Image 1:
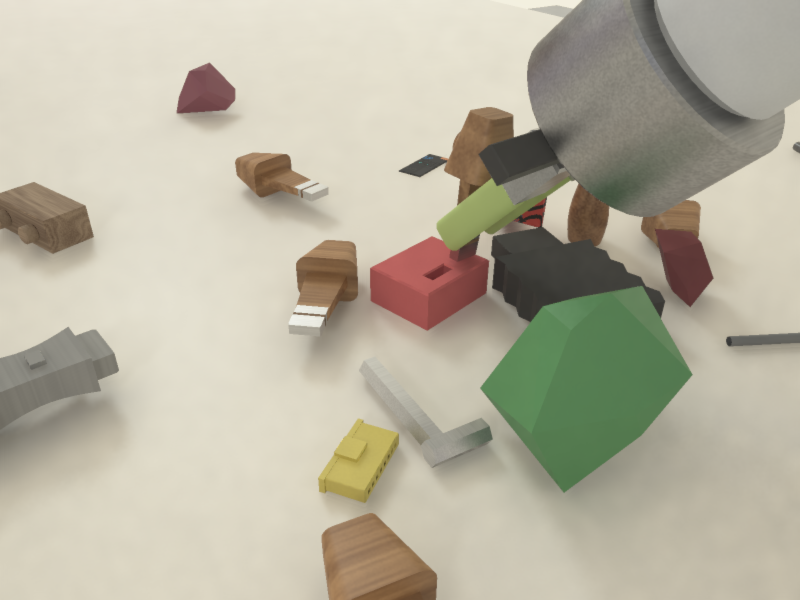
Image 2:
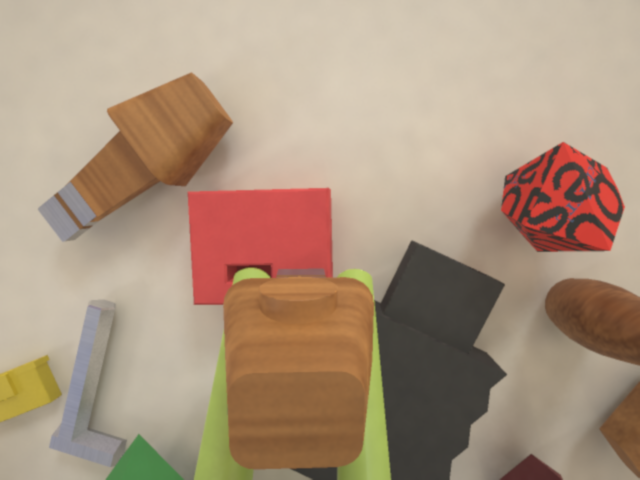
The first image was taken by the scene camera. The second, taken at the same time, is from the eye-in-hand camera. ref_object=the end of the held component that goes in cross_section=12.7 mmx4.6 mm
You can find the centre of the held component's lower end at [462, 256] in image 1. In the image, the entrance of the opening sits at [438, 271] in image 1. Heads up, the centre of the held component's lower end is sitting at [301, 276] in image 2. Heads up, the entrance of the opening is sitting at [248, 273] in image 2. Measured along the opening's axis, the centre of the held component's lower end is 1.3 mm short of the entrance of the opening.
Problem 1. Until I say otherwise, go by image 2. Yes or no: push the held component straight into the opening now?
No. Tilt the held component's back end 6° left and 4° up in the image, pivoting on its tip. Shift the held component 15.2 mm left. Then push it straight in.
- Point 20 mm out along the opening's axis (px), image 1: [440, 228]
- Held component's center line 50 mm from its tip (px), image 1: [485, 144]
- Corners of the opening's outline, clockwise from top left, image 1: [423, 275], [443, 264], [452, 267], [432, 279]
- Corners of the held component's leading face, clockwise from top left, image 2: [279, 268], [322, 268], [322, 283], [279, 283]
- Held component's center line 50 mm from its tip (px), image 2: [298, 366]
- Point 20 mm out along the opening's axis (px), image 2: [226, 290]
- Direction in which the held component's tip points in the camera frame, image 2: [-0.05, -0.16, 0.99]
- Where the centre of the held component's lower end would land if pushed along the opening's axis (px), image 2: [301, 275]
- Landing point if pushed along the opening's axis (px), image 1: [462, 259]
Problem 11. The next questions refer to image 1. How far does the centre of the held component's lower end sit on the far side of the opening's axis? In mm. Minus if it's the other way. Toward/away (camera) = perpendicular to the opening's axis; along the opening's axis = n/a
+11.6
